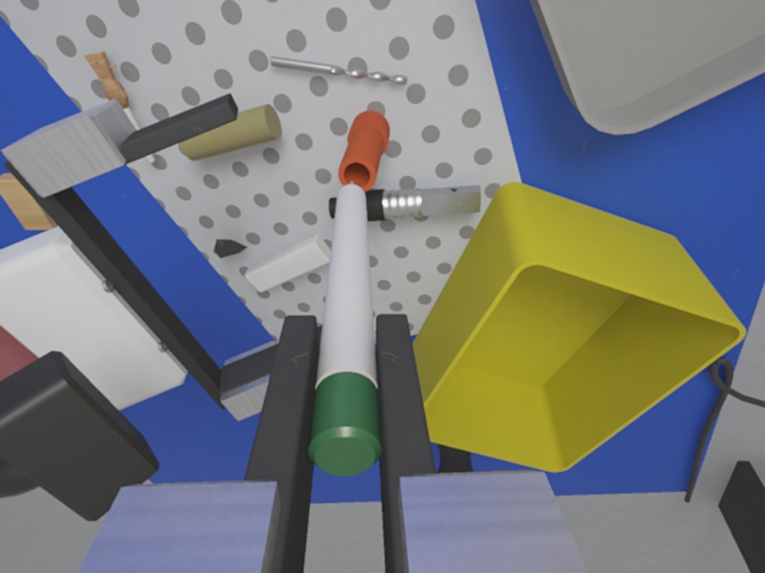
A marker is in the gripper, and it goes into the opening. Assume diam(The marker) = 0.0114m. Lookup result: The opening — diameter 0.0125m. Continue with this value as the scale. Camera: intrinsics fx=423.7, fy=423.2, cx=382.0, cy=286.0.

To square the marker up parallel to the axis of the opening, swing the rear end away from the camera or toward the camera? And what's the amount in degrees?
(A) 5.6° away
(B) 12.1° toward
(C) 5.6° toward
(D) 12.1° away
D
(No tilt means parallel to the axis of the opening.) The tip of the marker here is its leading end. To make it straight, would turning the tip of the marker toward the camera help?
Yes
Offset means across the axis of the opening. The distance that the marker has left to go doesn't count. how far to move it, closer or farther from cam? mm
farther, 2 mm
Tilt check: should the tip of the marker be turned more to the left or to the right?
right
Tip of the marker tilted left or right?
Left
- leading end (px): [351, 182]
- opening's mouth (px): [357, 175]
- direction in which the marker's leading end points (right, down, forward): [-0.05, -0.51, 0.86]
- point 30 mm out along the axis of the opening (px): [346, 208]
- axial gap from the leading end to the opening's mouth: 11 mm
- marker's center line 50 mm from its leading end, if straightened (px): [330, 248]
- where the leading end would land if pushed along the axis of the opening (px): [355, 171]
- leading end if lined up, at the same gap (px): [353, 186]
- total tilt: 13.0°
